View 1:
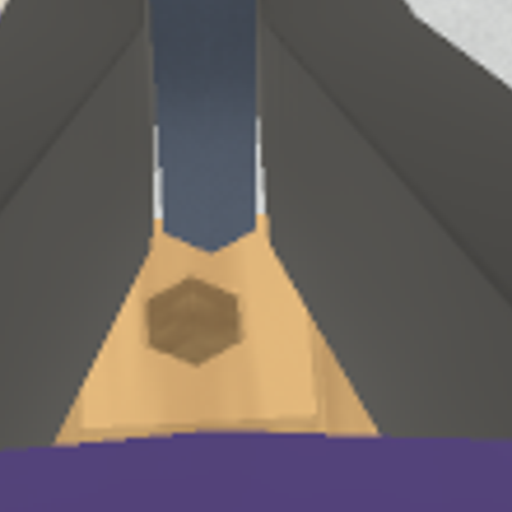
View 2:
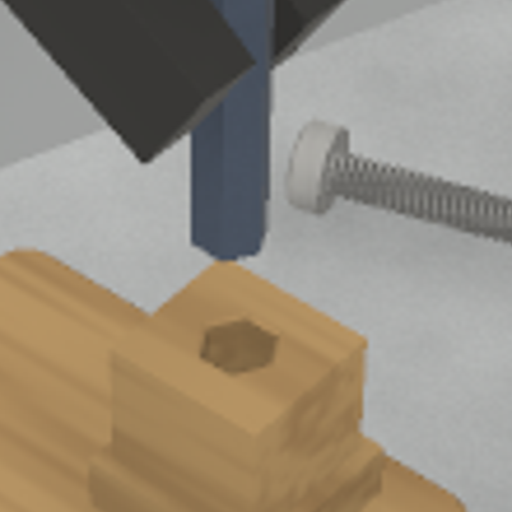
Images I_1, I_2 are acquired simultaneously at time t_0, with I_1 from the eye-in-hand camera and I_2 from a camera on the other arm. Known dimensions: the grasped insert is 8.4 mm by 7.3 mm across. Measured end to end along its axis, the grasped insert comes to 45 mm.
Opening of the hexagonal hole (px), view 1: (193, 317)
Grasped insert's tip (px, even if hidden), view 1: (209, 213)
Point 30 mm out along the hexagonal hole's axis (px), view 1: (184, 104)
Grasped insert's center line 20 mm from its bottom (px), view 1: (204, 56)
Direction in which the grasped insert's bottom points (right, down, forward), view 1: [0.01, 0.71, 0.71]
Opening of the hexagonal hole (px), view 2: (238, 343)
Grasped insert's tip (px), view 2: (229, 238)
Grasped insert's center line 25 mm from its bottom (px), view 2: (232, 36)
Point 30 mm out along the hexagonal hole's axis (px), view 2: (242, 118)
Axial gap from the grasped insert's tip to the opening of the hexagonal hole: 16 mm
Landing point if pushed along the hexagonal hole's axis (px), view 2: (228, 351)
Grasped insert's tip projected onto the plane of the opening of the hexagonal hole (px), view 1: (212, 316)

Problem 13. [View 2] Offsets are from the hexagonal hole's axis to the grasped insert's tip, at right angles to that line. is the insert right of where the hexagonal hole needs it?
no

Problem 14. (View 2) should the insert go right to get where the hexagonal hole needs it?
yes

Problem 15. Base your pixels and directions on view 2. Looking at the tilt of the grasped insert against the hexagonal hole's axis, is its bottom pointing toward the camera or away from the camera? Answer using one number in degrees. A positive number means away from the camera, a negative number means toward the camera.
0

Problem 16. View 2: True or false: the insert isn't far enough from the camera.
True

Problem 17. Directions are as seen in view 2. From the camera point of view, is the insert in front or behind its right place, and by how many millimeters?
In front, 1 mm
